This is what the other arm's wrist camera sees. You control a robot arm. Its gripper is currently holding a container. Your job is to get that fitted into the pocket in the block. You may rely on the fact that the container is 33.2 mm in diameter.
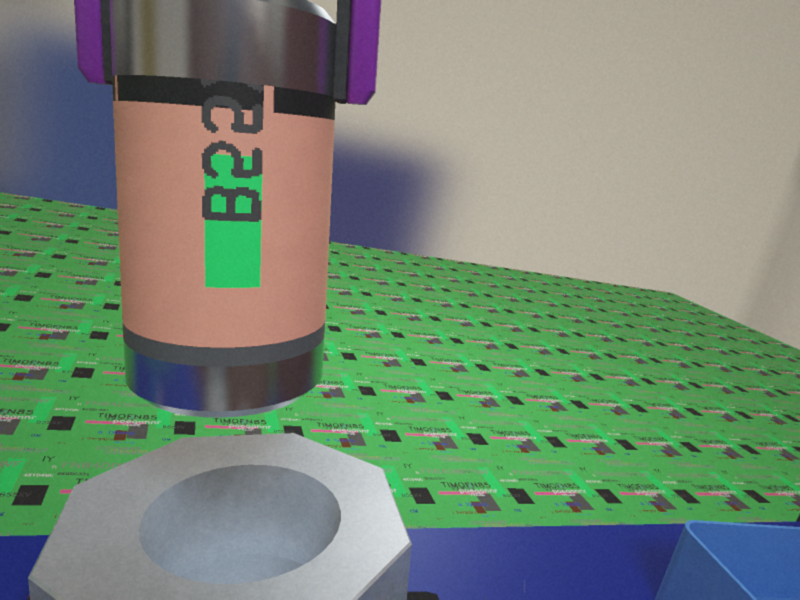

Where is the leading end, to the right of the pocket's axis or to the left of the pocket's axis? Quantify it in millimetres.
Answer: left, 3 mm

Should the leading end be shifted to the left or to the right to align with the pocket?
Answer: right

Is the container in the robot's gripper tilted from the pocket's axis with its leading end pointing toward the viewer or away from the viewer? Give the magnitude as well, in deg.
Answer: 0°

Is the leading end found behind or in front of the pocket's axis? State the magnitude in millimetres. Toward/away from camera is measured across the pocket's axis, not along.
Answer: behind, 7 mm

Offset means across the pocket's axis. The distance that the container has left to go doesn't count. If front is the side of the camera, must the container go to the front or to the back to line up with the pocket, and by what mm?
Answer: To the front, 7 mm.

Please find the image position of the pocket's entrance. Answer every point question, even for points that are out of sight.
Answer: (244, 515)

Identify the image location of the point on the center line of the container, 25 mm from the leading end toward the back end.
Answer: (228, 241)

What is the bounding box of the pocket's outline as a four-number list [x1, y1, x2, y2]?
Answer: [139, 464, 340, 583]

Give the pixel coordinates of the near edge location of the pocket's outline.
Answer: (245, 582)

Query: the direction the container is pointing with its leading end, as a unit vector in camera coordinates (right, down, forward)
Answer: [-0.08, 0.96, 0.25]

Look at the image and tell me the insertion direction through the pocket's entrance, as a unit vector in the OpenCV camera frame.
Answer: [-0.08, 0.96, 0.25]

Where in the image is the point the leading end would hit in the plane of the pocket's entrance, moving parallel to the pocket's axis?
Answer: (227, 495)
